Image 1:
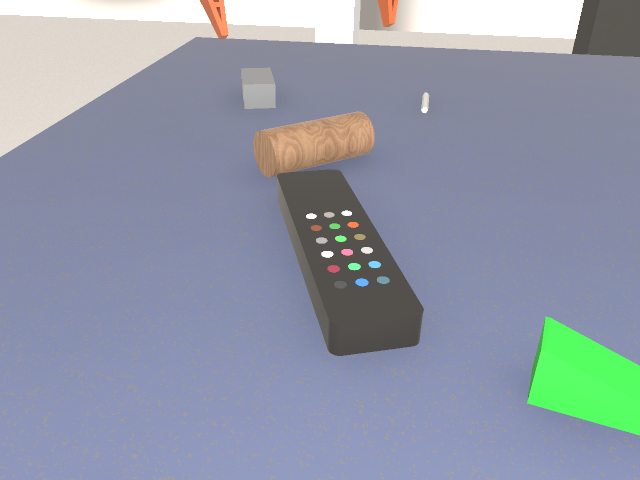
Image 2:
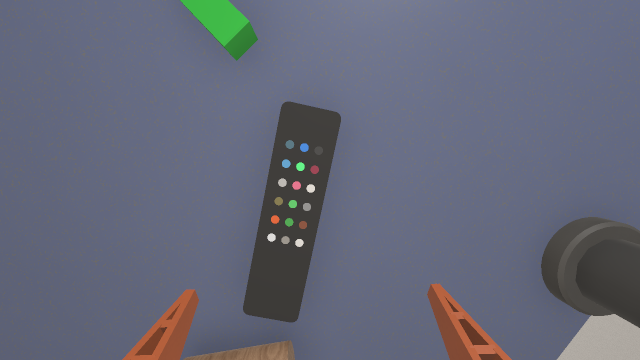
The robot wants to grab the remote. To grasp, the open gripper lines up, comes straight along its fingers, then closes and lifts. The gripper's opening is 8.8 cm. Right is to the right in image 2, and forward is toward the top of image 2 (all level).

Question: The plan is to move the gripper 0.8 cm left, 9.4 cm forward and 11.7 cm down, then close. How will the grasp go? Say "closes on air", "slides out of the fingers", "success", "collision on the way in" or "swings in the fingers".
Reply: closes on air

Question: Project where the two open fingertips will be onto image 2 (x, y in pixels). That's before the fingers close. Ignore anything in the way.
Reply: (246, 97) and (359, 97)

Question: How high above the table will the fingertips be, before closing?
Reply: 2.4 cm

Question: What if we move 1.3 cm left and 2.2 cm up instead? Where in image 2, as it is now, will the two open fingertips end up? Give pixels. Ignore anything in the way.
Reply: (118, 337) and (419, 329)

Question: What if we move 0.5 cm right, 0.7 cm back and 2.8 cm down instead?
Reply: (233, 274) and (412, 270)
